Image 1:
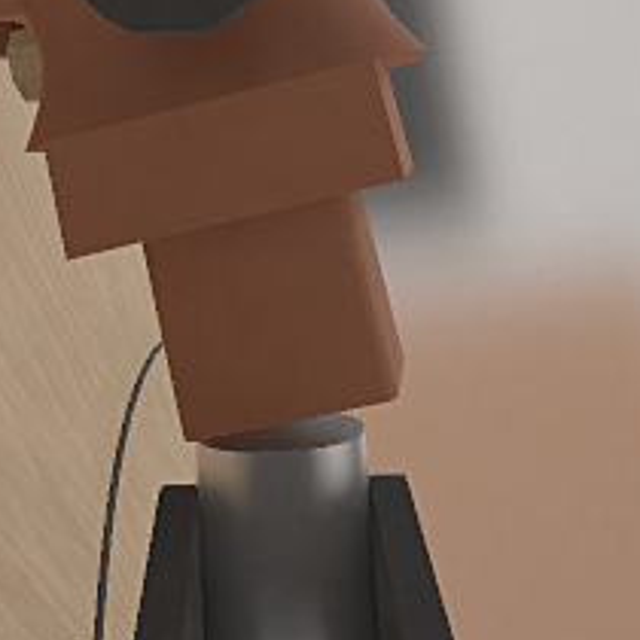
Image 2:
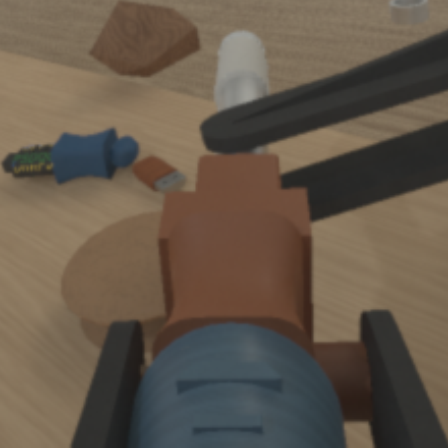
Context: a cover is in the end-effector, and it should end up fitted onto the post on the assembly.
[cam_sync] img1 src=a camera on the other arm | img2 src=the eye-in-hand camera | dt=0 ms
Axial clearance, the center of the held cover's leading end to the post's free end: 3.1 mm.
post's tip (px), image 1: x=279, y=430
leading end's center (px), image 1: x=300, y=399
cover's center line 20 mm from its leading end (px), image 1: x=258, y=222
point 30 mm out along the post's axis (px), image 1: x=264, y=159
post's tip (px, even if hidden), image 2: x=243, y=199
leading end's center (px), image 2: x=240, y=196
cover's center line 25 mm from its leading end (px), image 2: x=239, y=279
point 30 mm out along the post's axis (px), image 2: x=243, y=275
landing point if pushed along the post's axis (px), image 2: x=240, y=189
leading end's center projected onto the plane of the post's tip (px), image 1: x=302, y=428
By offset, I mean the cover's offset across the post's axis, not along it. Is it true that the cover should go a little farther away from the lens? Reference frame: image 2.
Yes
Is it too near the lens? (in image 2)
Yes
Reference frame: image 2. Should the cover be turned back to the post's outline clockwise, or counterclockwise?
counterclockwise
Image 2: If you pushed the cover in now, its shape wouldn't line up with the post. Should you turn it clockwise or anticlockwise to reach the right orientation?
Turn it anticlockwise.
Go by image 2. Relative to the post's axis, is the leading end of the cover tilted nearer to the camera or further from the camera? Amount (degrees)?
11 degrees nearer
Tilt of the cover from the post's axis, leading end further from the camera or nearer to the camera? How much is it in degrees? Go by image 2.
11 degrees nearer
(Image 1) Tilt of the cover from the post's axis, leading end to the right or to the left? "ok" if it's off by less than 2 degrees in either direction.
right
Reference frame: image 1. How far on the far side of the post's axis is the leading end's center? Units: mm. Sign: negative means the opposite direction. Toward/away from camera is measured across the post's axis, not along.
0.1
